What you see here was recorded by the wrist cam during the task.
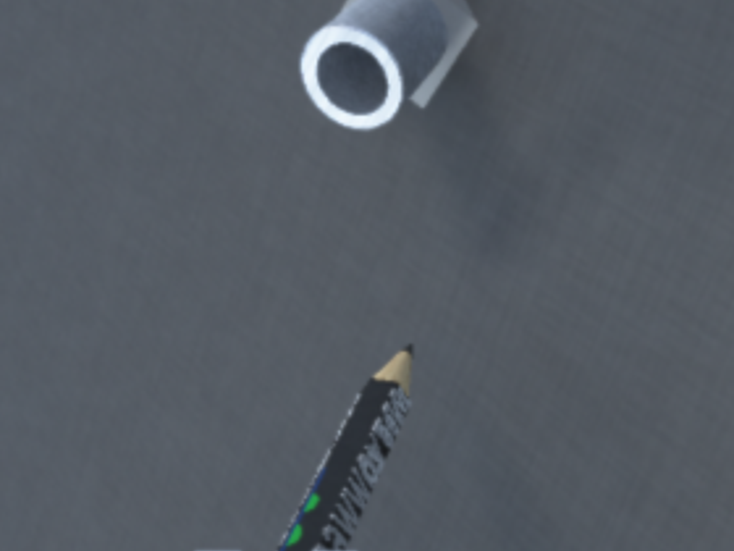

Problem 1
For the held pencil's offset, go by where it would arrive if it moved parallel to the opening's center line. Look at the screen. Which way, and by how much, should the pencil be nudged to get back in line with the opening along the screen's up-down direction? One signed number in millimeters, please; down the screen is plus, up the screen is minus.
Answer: -39.7 mm
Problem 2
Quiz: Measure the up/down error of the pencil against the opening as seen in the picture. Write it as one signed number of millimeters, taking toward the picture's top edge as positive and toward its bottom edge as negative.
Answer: -39.7 mm
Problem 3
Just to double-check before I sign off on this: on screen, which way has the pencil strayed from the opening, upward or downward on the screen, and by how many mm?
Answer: Downward, 39.7 mm
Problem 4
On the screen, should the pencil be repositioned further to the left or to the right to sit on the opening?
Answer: It should be repositioned further to the left.
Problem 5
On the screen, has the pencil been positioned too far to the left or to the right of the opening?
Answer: It has been positioned too far to the right.
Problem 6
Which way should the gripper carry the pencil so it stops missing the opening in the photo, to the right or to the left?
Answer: It should carry it to the left.
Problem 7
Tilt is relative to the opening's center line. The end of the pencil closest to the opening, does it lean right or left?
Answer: It leans left.
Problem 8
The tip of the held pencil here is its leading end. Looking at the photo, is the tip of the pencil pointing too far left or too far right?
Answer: It's pointing too far left.
